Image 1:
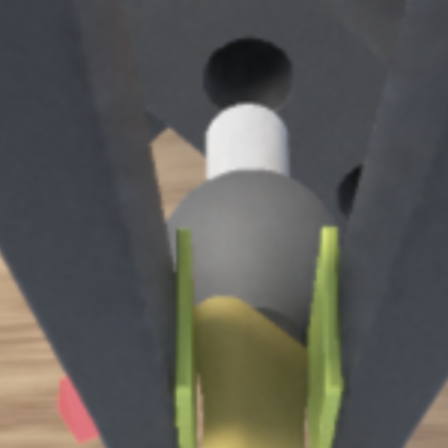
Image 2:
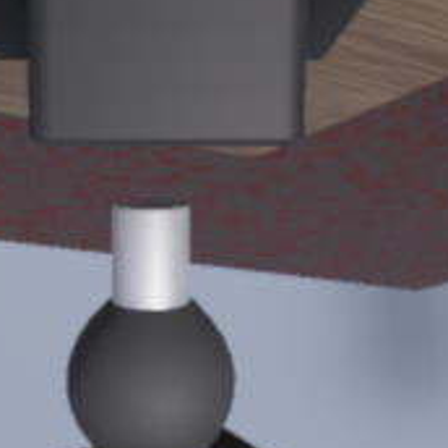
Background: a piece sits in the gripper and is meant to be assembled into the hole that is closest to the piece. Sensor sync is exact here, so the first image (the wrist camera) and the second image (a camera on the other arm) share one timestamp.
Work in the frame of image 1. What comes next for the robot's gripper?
It's lined up and straight, so push it straight in.
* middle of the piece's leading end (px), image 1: (247, 138)
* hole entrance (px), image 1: (249, 79)
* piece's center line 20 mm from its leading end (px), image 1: (250, 253)
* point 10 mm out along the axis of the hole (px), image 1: (250, 132)
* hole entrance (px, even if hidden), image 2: (152, 117)
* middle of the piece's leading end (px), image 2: (150, 204)
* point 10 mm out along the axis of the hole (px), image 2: (152, 194)
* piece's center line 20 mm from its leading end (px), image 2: (150, 354)
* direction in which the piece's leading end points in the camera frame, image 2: [0.00, -0.99, -0.14]
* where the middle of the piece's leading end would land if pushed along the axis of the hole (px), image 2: (150, 117)
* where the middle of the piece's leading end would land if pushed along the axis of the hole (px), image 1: (246, 78)
